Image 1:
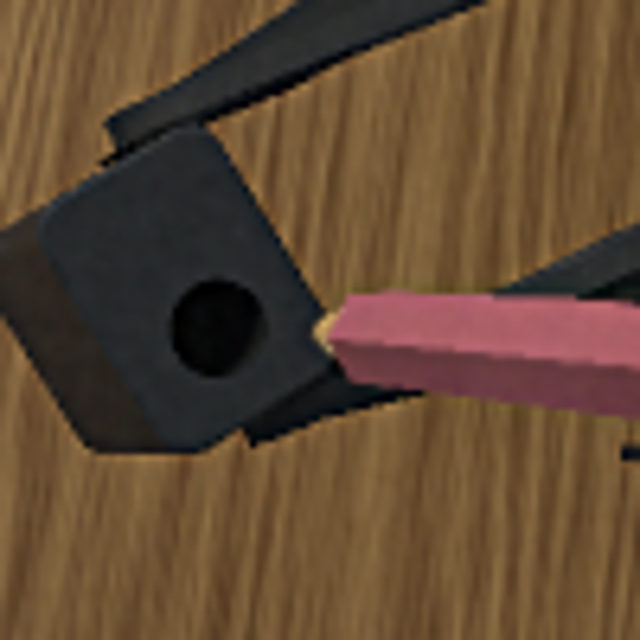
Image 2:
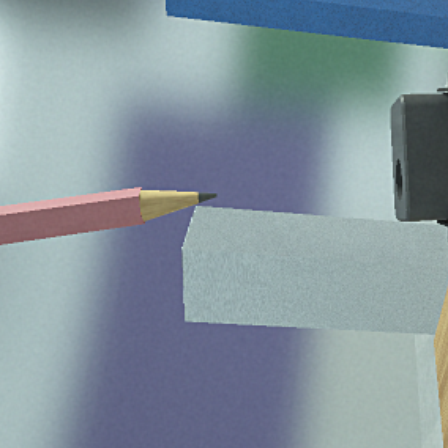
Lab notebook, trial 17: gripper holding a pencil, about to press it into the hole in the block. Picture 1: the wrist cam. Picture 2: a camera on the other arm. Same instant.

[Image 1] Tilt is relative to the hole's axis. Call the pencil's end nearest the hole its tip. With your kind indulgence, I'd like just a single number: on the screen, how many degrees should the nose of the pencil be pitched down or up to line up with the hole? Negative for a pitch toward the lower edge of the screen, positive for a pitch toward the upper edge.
-4°
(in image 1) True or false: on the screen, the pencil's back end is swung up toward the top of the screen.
False
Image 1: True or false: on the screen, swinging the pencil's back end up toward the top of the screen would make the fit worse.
False
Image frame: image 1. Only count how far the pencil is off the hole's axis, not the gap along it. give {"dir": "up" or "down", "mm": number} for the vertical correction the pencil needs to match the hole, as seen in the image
{"dir": "up", "mm": 2}
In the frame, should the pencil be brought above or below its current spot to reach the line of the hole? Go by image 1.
Above
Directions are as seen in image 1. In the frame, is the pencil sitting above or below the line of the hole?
Below
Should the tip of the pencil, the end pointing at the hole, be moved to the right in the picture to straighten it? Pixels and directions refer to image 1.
Yes
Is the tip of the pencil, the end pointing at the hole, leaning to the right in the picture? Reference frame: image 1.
No
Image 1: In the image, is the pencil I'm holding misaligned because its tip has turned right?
No
